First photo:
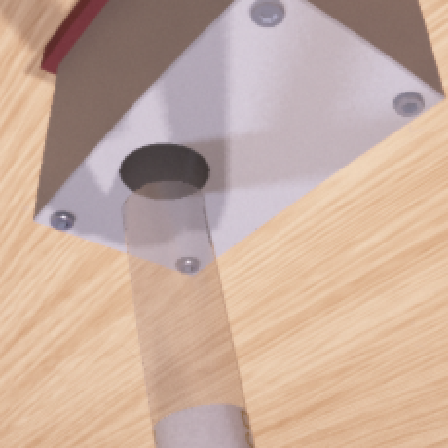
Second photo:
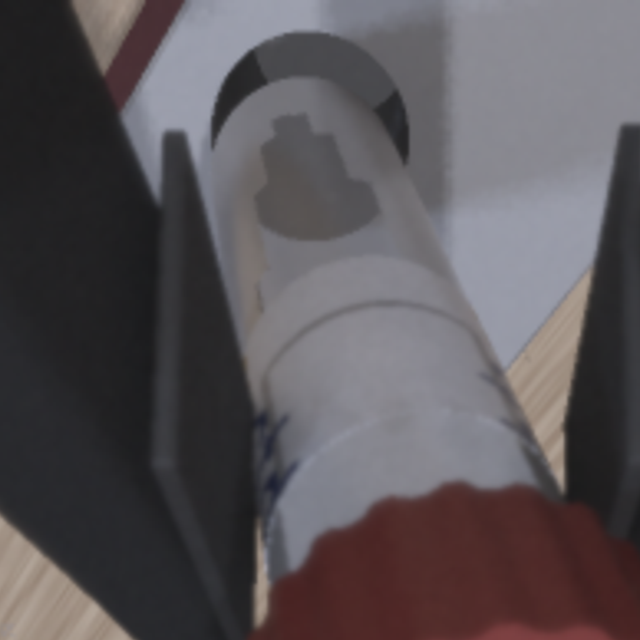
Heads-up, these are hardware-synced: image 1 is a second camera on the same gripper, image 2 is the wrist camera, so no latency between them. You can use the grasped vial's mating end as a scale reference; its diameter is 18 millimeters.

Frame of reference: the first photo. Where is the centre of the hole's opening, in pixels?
(164, 172)

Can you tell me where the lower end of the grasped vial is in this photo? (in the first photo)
(162, 204)

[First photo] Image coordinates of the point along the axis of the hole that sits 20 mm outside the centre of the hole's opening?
(161, 247)

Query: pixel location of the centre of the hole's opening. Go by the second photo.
(310, 140)

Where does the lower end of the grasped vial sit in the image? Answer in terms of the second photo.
(303, 174)

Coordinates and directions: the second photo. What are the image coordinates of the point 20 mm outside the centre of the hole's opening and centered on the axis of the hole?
(296, 204)

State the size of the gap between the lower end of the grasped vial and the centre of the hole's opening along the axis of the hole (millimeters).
8 mm

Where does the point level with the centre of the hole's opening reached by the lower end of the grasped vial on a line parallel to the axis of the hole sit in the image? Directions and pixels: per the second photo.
(308, 150)

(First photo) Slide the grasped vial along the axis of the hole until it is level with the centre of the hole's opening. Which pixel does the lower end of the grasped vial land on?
(163, 175)

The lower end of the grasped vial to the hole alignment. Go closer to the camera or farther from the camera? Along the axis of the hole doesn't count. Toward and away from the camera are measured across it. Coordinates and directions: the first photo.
Closer

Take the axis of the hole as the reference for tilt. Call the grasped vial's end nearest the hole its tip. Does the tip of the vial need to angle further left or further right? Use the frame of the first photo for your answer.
Further right
